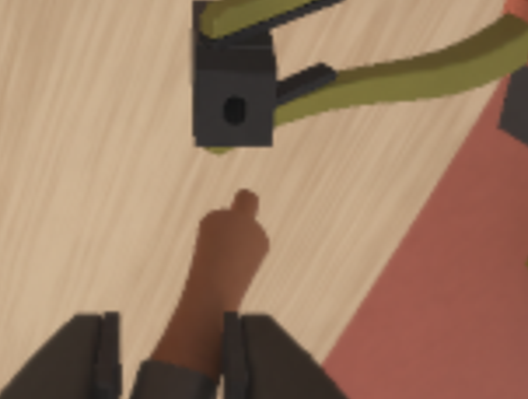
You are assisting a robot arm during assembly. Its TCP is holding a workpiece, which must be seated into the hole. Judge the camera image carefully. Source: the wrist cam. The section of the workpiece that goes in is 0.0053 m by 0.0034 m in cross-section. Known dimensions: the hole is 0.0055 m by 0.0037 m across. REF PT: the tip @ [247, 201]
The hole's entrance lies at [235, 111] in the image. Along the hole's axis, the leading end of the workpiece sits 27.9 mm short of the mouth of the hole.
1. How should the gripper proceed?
Swing the workpiece's rear end 20° to the right and 10° nearer to the camera, pivoting on its tip. Move the workpiece 1 mm to the left and 4 mm further from the camera. Then push it straight in.
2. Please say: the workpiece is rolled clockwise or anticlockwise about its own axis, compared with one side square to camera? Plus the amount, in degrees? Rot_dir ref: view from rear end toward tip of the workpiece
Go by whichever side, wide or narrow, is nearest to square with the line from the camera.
Hard to tell from this view: probably between 15° clockwise and 16° anticlockwise. A closer look or another angle would help.
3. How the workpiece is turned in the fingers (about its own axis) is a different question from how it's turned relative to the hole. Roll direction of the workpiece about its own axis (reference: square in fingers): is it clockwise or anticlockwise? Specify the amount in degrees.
Hard to tell from this view: probably between 15° clockwise and 16° anticlockwise. I'd look again from closer, or from another side.
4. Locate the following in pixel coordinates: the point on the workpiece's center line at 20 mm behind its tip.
[204, 318]
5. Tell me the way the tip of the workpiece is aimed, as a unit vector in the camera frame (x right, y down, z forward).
[0.31, -0.83, 0.46]
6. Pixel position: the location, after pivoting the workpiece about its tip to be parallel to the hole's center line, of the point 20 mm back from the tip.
[256, 304]
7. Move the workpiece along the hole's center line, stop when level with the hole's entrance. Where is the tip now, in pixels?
[236, 92]
